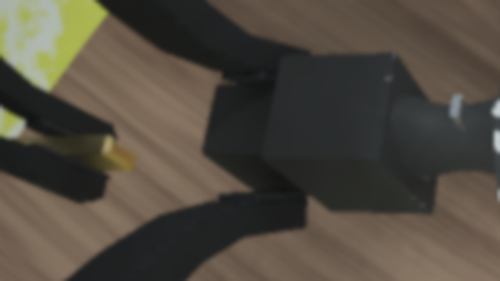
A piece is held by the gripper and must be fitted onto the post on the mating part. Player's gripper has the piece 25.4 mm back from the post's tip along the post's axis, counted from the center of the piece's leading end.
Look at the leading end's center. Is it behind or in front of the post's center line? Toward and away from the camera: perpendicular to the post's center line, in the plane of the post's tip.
in front

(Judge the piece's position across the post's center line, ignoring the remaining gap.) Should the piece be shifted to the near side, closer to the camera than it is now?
No

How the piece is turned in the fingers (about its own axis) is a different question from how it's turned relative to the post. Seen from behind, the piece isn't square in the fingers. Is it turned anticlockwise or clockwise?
clockwise

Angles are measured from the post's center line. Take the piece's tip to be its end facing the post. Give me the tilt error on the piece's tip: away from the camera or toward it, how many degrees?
Toward the camera, 3°

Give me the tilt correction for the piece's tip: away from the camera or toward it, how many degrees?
Away from the camera, 3°

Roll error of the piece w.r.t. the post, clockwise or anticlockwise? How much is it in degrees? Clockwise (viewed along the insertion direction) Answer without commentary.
0 degrees

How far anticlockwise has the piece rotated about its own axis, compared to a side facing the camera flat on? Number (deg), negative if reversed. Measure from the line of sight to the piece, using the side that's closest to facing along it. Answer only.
-21

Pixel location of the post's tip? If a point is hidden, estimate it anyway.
(123, 153)

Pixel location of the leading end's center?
(233, 138)

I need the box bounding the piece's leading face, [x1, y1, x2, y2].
[199, 82, 263, 191]

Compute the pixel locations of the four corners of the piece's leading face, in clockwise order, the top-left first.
(214, 82), (263, 125), (251, 191), (199, 154)

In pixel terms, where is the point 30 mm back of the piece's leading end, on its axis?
(447, 138)

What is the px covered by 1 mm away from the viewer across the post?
4.1

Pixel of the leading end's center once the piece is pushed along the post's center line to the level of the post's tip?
(93, 140)

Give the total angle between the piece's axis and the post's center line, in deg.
3 degrees
